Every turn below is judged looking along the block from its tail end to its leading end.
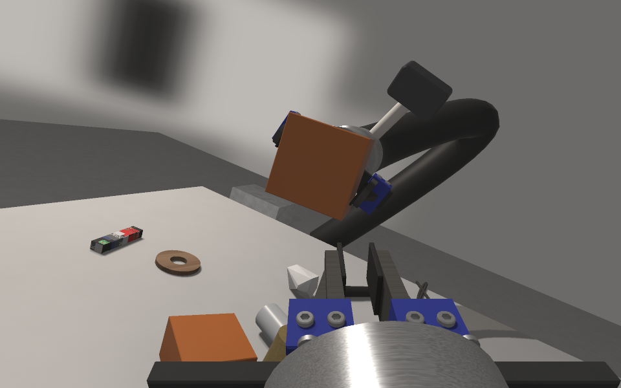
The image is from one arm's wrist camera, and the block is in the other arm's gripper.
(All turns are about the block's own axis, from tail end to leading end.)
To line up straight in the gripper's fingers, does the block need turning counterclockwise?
Yes
